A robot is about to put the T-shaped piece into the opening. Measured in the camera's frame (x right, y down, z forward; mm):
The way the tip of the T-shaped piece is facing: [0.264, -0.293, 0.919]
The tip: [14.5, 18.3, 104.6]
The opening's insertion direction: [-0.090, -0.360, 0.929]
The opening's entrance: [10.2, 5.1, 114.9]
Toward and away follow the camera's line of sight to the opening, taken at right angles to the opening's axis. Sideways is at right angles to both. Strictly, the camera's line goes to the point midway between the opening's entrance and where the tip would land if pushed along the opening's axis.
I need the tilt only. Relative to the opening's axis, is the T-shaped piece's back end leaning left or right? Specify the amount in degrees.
Left, 17 degrees

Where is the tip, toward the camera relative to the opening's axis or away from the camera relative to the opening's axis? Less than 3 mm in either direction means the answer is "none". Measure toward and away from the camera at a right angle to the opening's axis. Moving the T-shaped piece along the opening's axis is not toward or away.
Away

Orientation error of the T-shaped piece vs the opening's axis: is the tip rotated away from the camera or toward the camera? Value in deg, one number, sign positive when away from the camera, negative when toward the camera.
11
